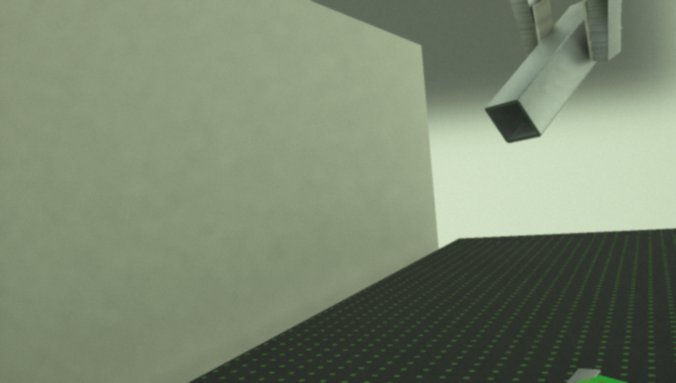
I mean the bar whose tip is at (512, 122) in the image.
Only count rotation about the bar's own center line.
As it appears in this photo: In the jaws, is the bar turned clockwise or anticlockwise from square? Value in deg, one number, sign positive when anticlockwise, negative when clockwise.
+15
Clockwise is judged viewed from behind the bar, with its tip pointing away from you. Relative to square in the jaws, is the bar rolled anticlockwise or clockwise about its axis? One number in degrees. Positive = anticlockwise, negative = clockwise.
-15
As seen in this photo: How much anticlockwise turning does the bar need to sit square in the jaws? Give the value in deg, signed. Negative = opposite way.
-15
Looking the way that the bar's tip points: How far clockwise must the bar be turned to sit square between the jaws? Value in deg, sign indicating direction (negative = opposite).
-15
